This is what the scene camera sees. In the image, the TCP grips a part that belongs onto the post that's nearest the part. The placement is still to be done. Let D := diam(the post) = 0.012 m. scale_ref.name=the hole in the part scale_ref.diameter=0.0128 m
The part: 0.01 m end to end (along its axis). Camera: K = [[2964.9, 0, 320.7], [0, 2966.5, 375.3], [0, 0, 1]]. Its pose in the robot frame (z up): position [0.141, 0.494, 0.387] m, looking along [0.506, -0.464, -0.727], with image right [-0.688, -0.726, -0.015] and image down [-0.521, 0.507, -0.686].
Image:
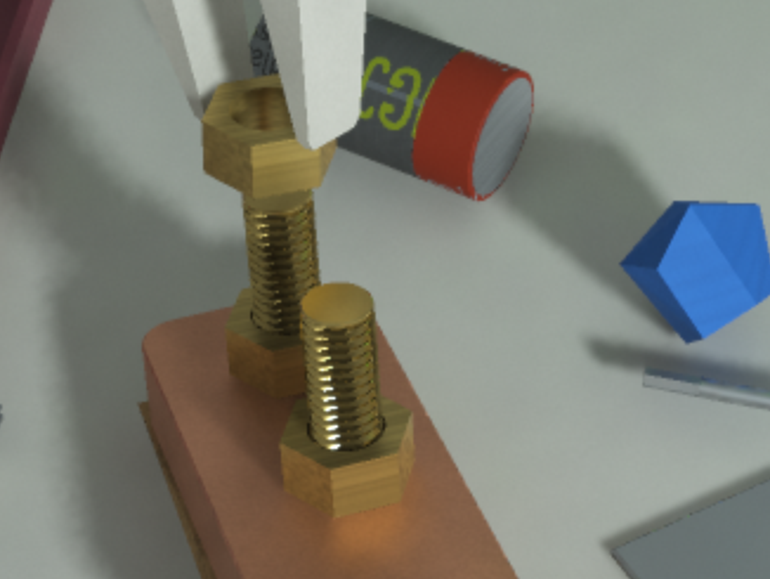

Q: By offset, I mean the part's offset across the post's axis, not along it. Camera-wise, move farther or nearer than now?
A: Farther
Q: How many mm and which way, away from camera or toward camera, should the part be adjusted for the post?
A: 3.6 mm away from the camera.
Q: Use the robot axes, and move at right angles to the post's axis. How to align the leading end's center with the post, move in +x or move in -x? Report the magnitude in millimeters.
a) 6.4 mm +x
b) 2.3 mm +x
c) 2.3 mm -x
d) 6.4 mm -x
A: b
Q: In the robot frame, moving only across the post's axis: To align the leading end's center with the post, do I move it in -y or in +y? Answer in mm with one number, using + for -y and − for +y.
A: 2.8
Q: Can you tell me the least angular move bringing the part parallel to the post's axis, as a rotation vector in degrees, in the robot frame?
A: [-1, 2, 0]
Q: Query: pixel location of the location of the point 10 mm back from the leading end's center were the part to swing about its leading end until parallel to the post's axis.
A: (265, 109)
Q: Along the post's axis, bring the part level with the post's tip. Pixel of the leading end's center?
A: (274, 204)
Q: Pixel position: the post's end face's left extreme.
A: (242, 194)
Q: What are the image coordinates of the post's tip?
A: (277, 191)
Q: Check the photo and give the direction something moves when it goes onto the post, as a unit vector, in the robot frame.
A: [-0.16, 0.08, -0.98]
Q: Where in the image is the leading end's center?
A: (270, 162)
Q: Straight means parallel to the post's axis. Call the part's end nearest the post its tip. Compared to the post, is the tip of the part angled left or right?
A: Left.
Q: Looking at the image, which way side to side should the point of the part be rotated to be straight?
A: Right
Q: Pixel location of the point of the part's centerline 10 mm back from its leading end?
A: (268, 109)
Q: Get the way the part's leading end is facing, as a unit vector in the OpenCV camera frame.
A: [0.02, 0.79, 0.61]
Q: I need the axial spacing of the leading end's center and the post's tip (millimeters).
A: 8.1 mm
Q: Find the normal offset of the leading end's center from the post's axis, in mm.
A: 3.7 mm
